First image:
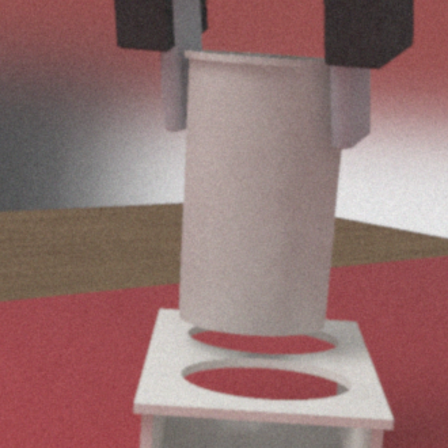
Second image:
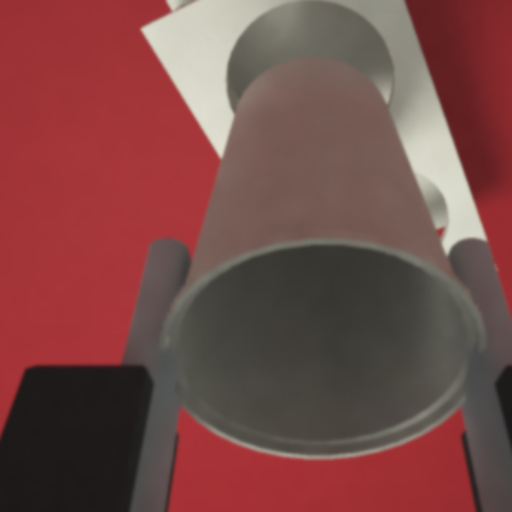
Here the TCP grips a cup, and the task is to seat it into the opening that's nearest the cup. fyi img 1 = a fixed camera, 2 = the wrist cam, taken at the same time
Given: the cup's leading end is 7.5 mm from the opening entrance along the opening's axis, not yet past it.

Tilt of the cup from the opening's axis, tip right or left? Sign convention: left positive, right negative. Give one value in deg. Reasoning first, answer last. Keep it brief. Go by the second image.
Tip at (311, 133)
50 mm back along its center line: (316, 241)
If it were straight, that would be at (316, 241)
The difference has a component of 0.0 px right
At about 4.73 px/mm, that's 0.0 / 4.73 = 0.0 mm
Its back end leans asin(0.0 / 50) = 0° that way
=> 0

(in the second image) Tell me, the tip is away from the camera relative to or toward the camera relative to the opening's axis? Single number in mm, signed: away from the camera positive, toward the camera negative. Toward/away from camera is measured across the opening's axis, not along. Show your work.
The second image: tip at (311, 133), opening at (309, 86)
The first image: tip at (251, 319), opening at (263, 336)
Let g be the gap along the axis, d the offset away from the second image's camera, and s the offset to the right in the second image
s ≈ -0.1 mm
In the second image it looks 13.6 mm out along the axis: 0.37 g + 0.93 d = 13.6
In the first image it looks 5.1 mm out along the axis: 0.98 g - 0.2 d - 0.07 s = 5.1
Solving: g = 7.6 mm, d = 11.6 mm
=> +11.6
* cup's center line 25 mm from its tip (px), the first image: (257, 241)
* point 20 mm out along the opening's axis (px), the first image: (267, 275)
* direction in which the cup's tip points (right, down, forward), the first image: [-0.07, 0.98, 0.19]
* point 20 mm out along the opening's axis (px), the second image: (311, 115)
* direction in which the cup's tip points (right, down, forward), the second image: [0.00, -0.54, 0.84]
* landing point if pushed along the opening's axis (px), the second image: (311, 122)
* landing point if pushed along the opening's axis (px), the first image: (250, 343)
